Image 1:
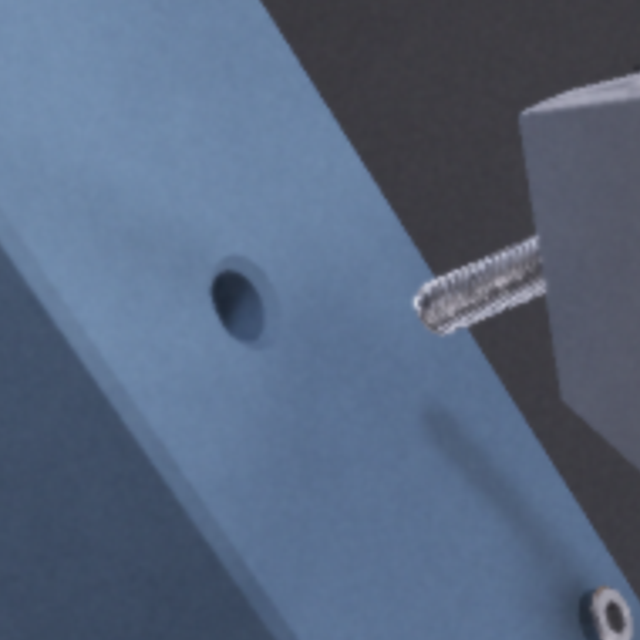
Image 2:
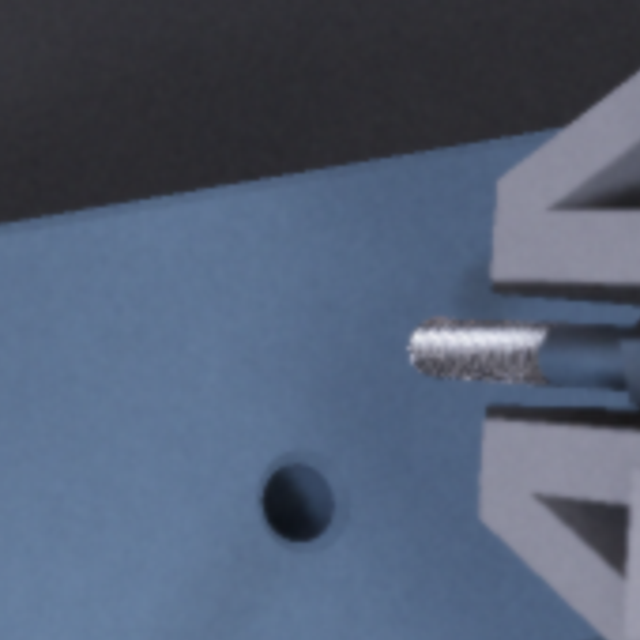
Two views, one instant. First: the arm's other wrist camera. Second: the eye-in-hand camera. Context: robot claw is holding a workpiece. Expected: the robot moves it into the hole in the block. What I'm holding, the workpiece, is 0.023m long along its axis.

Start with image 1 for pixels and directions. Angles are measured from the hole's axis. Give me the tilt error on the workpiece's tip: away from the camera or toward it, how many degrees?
Away from the camera, 12°
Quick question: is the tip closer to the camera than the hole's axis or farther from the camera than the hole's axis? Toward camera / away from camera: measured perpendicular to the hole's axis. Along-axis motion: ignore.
Farther
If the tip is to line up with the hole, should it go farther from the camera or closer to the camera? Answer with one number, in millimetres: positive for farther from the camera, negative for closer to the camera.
-7.1
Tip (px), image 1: [435, 309]
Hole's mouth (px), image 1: [246, 302]
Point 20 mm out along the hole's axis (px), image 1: [554, 165]
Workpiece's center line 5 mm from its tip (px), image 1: [497, 282]
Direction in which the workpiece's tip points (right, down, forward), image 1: [-0.73, 0.31, 0.61]
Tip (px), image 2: [433, 347]
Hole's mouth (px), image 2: [304, 501]
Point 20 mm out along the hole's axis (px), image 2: [517, 444]
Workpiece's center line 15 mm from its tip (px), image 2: [597, 356]
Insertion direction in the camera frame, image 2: [-0.59, 0.17, 0.79]
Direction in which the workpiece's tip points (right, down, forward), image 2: [-0.57, -0.03, 0.82]
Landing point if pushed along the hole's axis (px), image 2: [377, 367]
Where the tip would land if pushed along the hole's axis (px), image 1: [353, 343]
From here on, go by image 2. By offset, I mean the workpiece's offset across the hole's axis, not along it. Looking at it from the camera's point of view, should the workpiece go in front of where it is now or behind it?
front
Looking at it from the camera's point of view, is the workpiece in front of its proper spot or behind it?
behind
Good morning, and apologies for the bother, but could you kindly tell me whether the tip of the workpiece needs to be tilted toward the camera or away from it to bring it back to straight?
Toward
